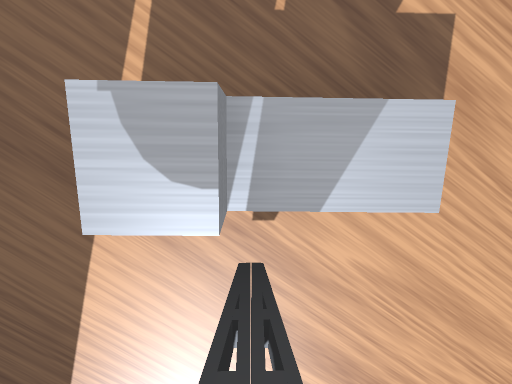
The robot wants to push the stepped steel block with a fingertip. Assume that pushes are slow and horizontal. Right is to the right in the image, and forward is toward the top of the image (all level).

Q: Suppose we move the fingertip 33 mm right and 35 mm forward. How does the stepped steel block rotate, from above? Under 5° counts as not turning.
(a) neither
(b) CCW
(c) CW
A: b

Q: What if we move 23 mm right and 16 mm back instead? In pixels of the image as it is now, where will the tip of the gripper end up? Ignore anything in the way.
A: (315, 312)
